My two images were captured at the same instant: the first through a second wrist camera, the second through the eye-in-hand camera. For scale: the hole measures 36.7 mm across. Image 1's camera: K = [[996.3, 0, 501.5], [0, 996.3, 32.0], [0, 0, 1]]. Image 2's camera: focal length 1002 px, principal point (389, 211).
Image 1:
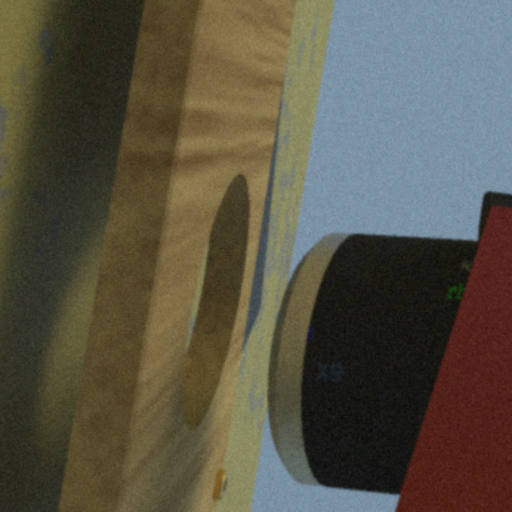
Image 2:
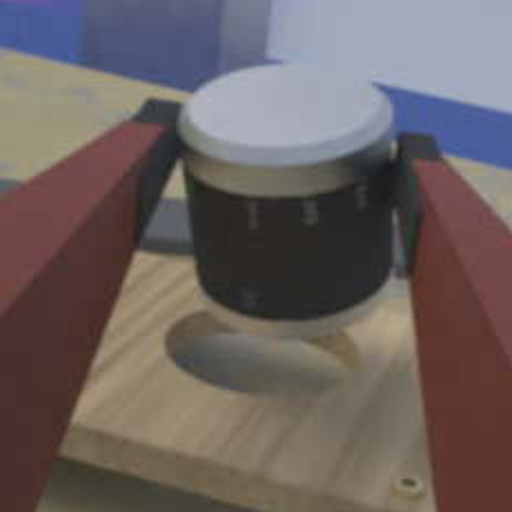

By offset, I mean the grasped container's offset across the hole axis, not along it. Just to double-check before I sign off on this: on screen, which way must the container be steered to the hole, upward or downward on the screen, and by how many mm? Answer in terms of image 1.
Upward, 6.0 mm
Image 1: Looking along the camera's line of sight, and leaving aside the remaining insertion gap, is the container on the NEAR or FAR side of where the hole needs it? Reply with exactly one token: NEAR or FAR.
NEAR
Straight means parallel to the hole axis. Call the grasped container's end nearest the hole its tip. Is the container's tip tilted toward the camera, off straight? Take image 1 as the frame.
No.
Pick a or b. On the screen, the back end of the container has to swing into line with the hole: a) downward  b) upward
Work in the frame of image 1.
a
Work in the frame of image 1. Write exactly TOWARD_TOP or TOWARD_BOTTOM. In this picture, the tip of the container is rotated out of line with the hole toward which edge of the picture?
TOWARD_BOTTOM
